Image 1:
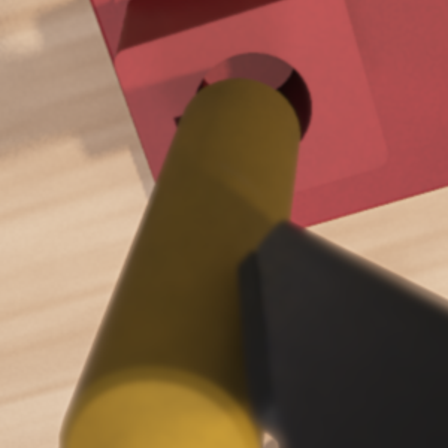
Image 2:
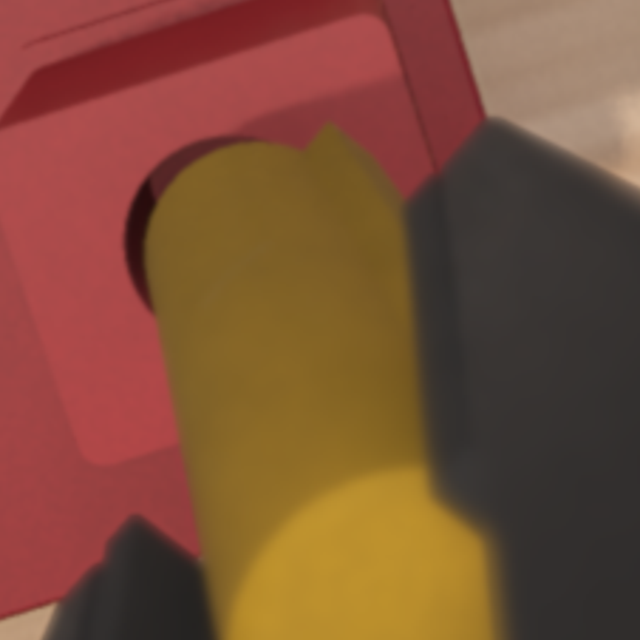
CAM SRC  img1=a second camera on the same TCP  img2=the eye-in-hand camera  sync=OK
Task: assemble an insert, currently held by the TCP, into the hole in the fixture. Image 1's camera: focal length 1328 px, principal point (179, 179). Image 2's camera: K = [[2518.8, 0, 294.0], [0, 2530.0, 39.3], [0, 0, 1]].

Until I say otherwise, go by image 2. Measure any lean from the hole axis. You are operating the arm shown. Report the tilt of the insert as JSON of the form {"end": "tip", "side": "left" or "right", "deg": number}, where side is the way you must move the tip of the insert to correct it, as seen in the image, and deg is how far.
{"end": "tip", "side": "right", "deg": 6}

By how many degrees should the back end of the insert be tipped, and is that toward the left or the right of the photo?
6°, toward the left.

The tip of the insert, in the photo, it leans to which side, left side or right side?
left

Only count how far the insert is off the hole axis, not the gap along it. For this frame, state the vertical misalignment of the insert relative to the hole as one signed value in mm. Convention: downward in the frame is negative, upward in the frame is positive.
+1.0 mm

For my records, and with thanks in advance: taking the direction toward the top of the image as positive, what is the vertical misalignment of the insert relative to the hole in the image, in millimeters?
+1.0 mm

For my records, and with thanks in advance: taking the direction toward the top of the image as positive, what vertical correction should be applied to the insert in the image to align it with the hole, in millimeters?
-1.0 mm

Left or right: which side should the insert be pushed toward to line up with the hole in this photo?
left

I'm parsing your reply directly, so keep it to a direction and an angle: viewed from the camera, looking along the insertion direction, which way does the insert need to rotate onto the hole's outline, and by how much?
clockwise 32°
